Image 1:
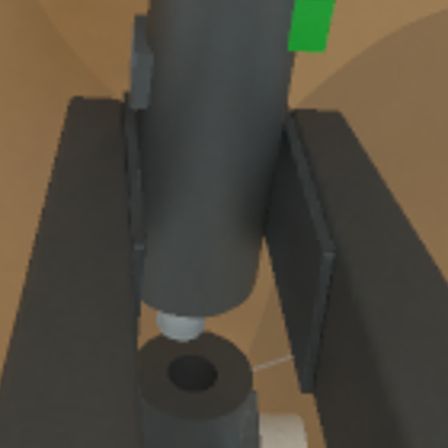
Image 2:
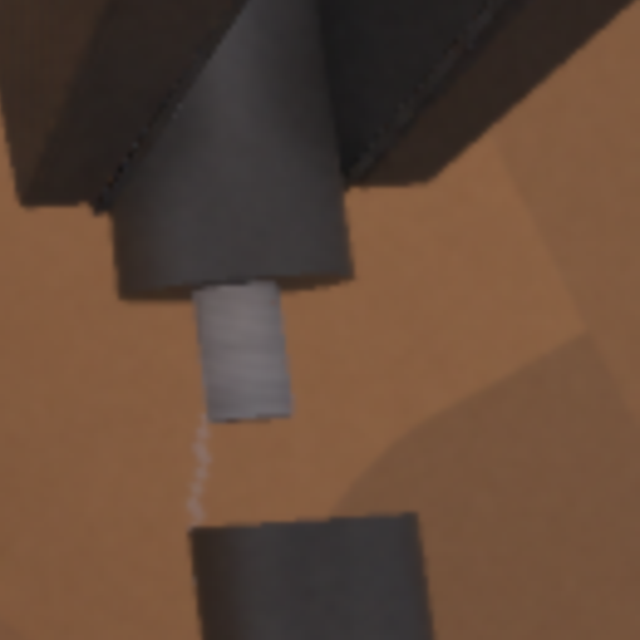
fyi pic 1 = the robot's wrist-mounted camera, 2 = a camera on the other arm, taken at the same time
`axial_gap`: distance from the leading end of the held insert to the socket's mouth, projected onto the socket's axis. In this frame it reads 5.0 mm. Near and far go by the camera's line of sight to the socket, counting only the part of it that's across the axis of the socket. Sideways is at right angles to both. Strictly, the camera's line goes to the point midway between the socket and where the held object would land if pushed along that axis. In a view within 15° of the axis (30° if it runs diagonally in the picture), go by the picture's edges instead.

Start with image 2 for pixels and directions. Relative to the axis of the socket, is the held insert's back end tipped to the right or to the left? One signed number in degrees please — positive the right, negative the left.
1
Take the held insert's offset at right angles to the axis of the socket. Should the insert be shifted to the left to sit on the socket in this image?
No
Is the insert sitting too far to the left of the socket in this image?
Yes
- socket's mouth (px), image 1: [192, 373]
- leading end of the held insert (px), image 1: [180, 323]
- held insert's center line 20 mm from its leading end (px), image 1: [207, 131]
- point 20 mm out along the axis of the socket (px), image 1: [217, 195]
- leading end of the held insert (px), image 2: [250, 419]
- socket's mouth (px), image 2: [301, 520]
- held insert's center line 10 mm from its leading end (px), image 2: [226, 214]
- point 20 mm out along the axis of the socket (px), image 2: [247, 107]
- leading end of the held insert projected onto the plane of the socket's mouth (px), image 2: [263, 523]
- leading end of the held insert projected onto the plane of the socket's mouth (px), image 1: [175, 363]
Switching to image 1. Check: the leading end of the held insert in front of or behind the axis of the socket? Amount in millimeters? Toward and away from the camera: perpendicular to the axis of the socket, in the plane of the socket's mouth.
0.8 mm behind
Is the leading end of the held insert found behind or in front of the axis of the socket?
behind
